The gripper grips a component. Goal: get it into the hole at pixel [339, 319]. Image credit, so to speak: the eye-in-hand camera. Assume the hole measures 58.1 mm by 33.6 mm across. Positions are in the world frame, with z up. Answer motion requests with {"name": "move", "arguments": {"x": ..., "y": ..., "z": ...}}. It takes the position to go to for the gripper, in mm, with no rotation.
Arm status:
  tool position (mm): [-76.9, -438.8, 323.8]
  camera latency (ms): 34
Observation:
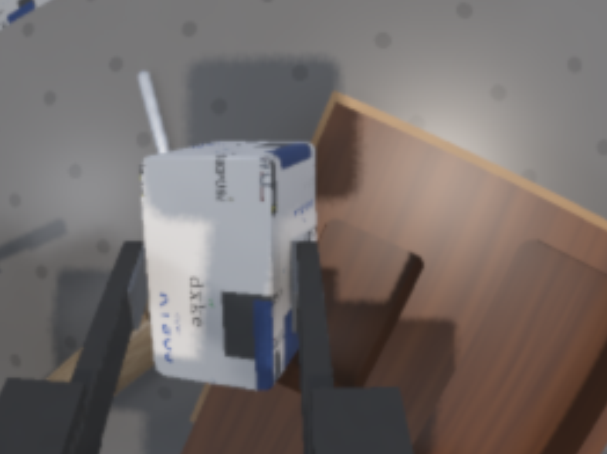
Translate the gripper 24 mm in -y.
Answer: {"name": "move", "arguments": {"x": -76.9, "y": -462.8, "z": 323.8}}
